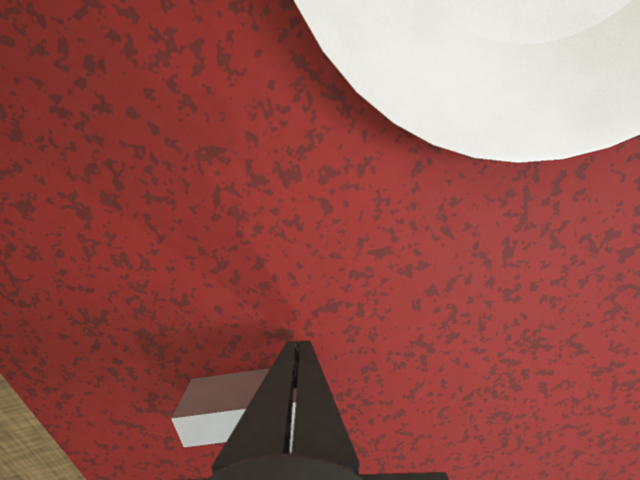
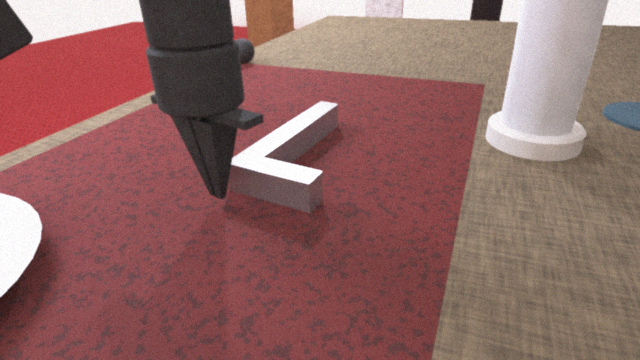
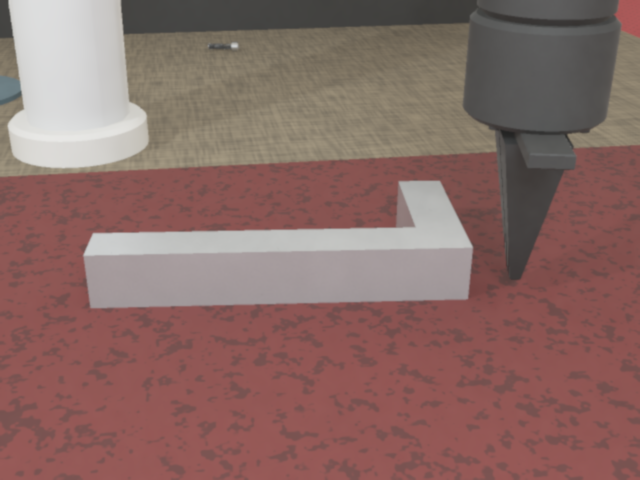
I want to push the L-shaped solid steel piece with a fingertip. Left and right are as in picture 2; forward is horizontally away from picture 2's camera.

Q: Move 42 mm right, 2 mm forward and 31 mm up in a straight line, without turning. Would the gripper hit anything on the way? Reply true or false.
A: false
